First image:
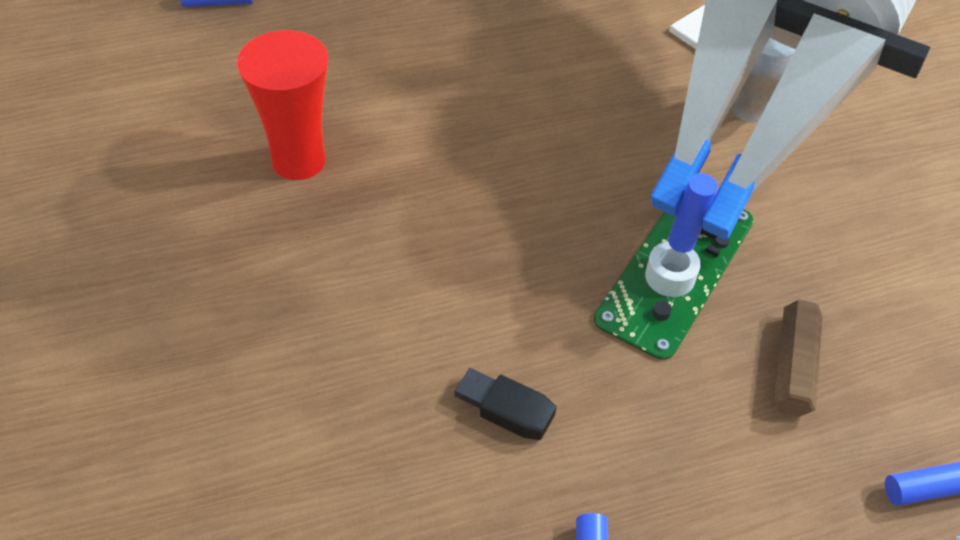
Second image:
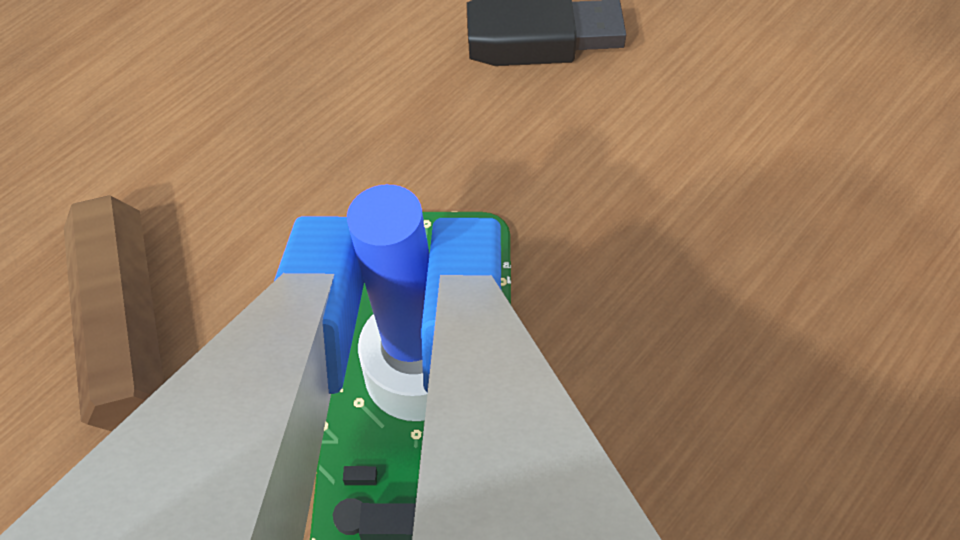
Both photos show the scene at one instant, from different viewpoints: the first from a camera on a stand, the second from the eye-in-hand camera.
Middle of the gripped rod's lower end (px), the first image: (681, 241)
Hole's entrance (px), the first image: (675, 260)
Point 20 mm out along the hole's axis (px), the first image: (684, 228)
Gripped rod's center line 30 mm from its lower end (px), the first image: (699, 193)
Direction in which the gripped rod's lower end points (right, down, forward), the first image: [-0.07, 0.59, 0.81]
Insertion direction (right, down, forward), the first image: [-0.03, 0.61, 0.79]
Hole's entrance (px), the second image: (414, 343)
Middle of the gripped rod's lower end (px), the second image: (412, 334)
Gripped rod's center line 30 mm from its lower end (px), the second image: (389, 236)
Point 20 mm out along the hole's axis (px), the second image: (406, 286)
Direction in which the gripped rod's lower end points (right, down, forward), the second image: [0.06, 0.54, 0.84]
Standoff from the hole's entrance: 8.8 mm
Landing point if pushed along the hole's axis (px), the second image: (415, 357)
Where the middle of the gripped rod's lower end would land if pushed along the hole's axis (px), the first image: (677, 255)

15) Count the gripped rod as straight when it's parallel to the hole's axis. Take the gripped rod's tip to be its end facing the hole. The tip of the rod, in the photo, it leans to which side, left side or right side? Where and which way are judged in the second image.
right

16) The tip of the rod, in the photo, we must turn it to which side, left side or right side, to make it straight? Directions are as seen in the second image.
left

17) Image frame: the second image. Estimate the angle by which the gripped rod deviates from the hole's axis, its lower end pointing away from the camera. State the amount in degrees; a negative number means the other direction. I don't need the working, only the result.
-1

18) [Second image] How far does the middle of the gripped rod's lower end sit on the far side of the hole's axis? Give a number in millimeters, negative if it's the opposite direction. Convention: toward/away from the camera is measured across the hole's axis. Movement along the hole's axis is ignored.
-2.9

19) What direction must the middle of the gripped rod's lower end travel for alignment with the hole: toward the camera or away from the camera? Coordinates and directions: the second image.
Away

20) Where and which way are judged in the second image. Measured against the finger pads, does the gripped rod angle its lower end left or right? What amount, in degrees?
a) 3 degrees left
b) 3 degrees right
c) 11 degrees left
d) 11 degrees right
b

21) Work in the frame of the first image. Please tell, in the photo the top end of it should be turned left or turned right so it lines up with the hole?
left

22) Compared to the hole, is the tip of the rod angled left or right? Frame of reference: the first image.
Left.
